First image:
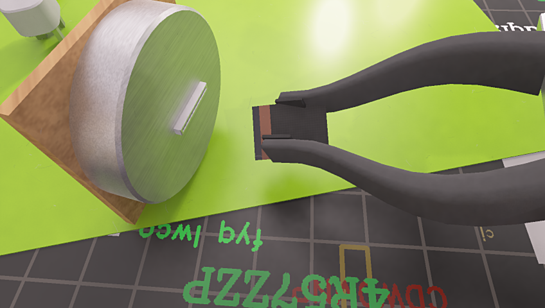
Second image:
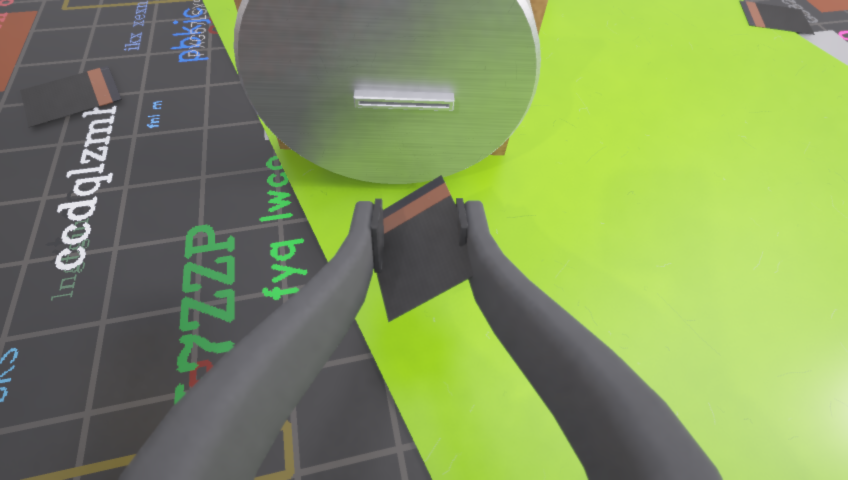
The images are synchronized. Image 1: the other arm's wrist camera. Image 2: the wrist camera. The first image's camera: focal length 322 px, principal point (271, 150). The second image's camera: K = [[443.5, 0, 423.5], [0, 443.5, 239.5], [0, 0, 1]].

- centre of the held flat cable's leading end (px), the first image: (253, 133)
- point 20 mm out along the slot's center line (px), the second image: (403, 146)
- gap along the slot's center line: 32.4 mm

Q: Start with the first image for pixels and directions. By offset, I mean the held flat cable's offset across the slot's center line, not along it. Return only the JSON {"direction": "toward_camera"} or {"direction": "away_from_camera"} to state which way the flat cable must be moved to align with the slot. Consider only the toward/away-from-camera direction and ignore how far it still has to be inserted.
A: {"direction": "toward_camera"}
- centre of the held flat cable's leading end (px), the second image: (402, 199)
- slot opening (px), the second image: (404, 104)
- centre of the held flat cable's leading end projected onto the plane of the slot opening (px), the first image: (199, 120)
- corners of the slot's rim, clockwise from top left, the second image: (359, 101), (448, 104), (448, 107), (359, 104)

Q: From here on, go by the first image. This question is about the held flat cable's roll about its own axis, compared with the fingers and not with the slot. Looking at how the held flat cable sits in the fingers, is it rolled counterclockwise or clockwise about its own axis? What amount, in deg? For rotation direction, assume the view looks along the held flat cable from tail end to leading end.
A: counterclockwise, 28 degrees

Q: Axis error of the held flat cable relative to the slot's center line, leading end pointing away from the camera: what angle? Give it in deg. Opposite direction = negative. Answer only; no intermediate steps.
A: 1

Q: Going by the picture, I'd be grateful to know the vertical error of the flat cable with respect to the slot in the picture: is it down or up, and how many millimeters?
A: Down, 6.2 mm

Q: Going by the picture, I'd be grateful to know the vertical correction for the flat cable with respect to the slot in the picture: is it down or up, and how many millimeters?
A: Up, 6.2 mm

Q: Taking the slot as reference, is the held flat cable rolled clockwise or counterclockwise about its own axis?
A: counterclockwise

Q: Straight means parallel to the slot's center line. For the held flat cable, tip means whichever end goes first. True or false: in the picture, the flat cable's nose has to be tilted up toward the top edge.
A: True
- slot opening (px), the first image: (195, 108)
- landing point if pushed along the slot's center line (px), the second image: (403, 128)
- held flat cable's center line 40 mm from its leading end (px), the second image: (435, 295)
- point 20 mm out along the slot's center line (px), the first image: (229, 116)

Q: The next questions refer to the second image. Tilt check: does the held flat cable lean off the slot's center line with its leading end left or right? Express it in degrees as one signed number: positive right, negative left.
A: -14
